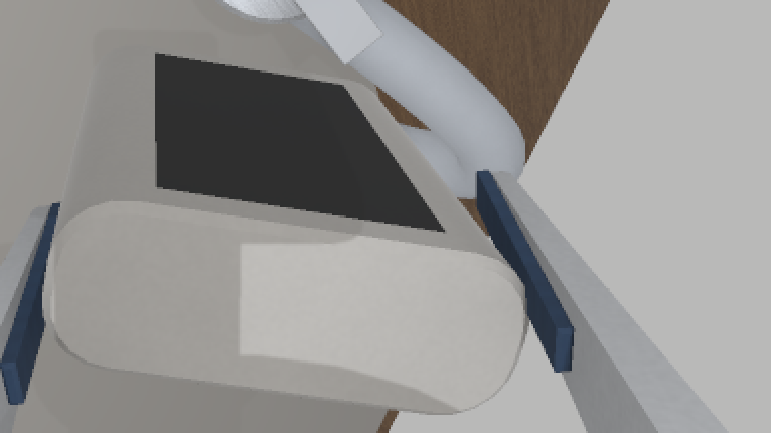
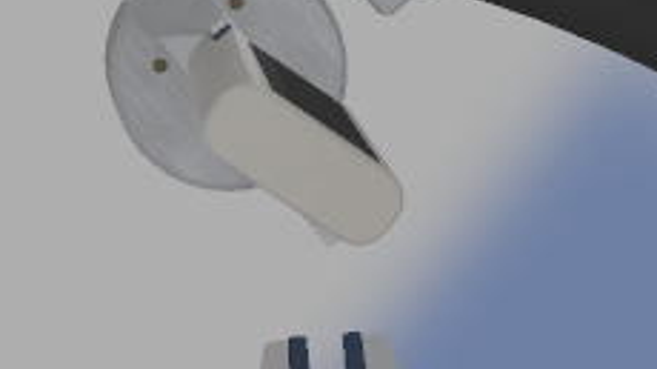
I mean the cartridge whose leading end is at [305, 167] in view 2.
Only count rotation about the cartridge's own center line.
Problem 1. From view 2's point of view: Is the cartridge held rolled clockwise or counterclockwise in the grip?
counterclockwise
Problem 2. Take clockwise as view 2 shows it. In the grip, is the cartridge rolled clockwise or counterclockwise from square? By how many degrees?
counterclockwise, 16°
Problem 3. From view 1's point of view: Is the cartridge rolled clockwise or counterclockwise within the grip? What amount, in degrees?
clockwise, 16°
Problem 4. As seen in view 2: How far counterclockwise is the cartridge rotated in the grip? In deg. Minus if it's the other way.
+16
